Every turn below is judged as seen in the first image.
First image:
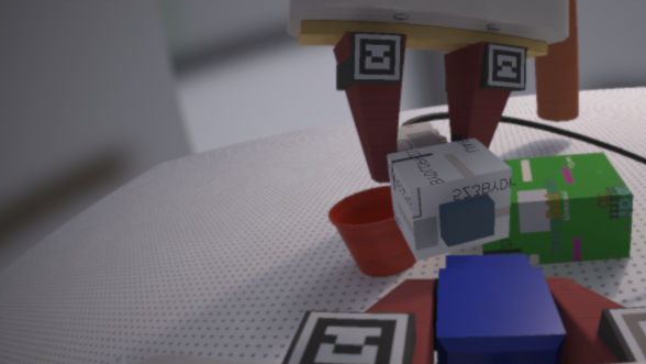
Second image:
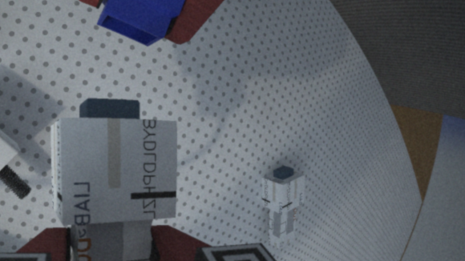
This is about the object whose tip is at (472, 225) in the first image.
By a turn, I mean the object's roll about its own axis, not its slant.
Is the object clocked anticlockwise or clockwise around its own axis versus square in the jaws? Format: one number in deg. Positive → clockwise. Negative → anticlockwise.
-10

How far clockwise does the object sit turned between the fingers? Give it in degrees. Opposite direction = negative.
-10
